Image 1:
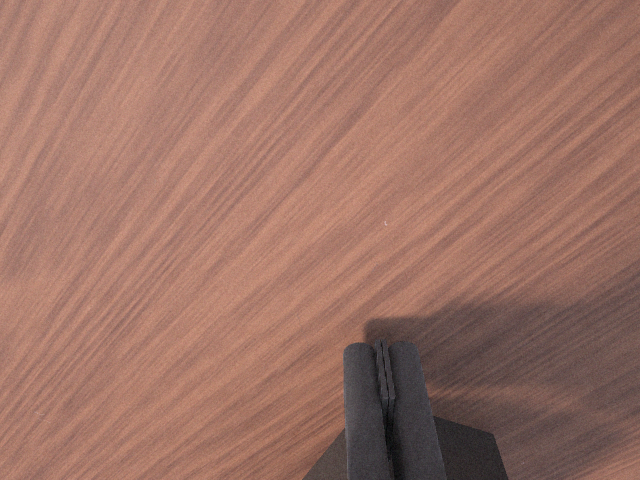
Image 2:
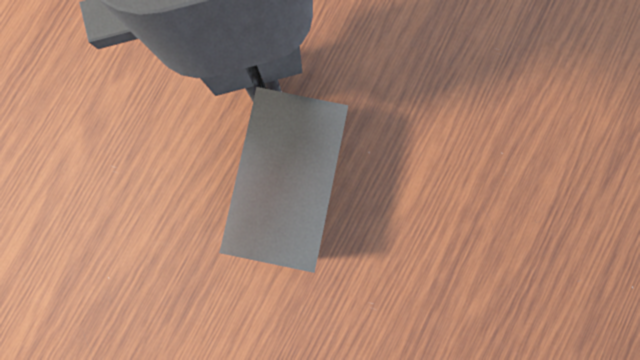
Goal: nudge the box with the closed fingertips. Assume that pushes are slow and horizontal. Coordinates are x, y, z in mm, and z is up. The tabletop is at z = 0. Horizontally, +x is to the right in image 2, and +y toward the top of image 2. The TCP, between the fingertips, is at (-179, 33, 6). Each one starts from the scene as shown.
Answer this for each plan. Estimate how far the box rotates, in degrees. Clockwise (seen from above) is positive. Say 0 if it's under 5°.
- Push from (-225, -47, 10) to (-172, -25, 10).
-27
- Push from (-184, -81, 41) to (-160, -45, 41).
-15
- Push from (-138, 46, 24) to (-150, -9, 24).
12
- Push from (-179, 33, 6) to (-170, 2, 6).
0
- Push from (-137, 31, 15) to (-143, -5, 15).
15
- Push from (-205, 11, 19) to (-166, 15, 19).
33
